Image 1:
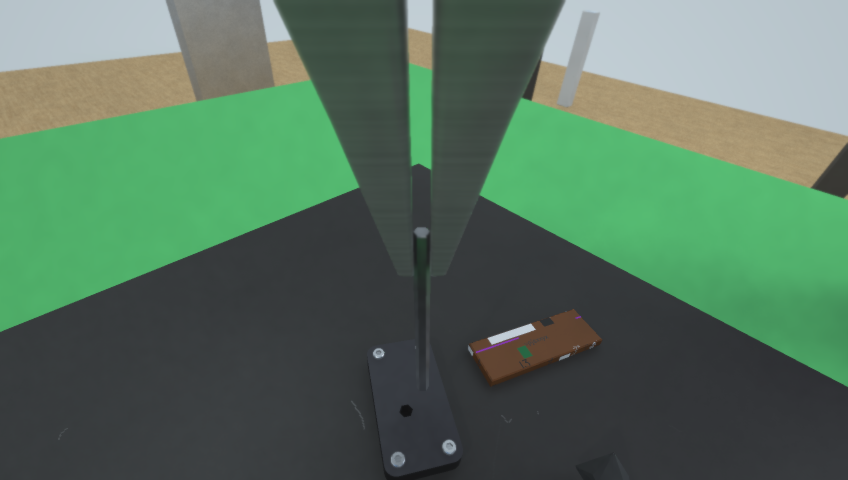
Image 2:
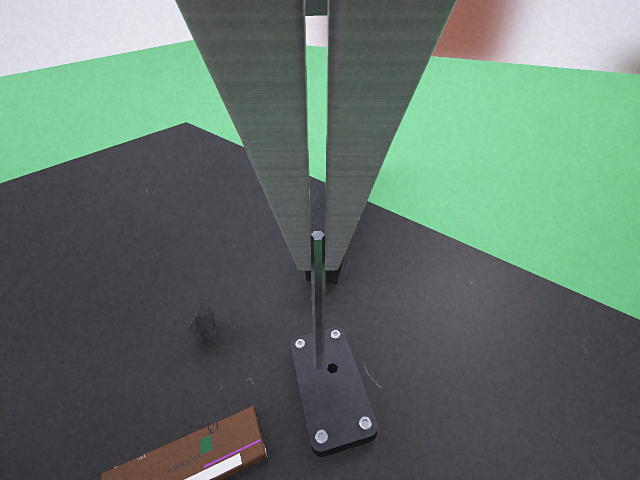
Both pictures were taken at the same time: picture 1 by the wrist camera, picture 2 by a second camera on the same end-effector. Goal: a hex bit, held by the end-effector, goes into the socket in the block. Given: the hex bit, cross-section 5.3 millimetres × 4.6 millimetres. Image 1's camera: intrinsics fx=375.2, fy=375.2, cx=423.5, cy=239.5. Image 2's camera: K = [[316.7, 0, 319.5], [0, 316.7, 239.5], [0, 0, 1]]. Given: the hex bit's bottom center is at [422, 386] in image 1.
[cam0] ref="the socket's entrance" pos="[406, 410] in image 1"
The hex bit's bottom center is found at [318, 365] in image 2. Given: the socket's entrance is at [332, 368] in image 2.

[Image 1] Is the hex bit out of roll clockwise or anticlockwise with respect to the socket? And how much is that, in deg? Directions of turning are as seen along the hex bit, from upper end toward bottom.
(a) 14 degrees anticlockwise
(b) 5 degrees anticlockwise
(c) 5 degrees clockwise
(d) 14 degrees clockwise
d
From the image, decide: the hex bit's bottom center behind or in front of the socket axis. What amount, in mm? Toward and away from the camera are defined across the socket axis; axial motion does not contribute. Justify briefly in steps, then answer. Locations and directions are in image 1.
Image 1: bottom at [422, 386], socket at [406, 410]
Image 2: bottom at [318, 365], socket at [332, 368]
Let g be the gap along the axis, d the offset away from image 1's camera, and s the offset to the right in image 1
s ≈ 6.0 mm
In image 1 it looks 9.7 mm out along the axis: 0.46 g + 0.89 d - 0.03 s = 9.7
In image 2 it looks 1.9 mm out along the axis: 0.47 g - 0.88 d + 0.1 s = 1.9
Solving: g = 12.0 mm, d = 4.9 mm
So: Behind, 4.9 mm
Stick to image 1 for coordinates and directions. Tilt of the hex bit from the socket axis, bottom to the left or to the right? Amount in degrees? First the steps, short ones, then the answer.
Bottom at [422, 386]
50 mm back along its center line: [422, 307]
If it were straight, that would be at [431, 306]
The difference has a component of 9.6 px to the left
At about 2.97 px/mm, that's 9.6 / 2.97 = 3.2 mm
Its upper end leans asin(3.2 / 50) = 4° that way, so its bottom points to the right
So: Right, 4 degrees
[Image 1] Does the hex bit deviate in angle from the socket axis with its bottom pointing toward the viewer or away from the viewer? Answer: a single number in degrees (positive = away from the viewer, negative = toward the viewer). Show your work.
If it were straight, the hex bit would be seen about 31° from end-on
It's seen about 29° from end-on
Its upper end leans 31 - 29 = 2° toward the viewer, so its bottom points away from the viewer
So: 2
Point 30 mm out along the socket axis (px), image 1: [408, 371]
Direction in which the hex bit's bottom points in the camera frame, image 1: [0.00, 0.77, 0.63]
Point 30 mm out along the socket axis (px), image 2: [329, 336]
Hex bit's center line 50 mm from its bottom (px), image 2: [318, 298]
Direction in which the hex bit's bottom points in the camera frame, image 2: [0.00, 0.77, 0.63]
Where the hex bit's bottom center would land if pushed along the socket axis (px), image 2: [320, 377]
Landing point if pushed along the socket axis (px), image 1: [420, 401]
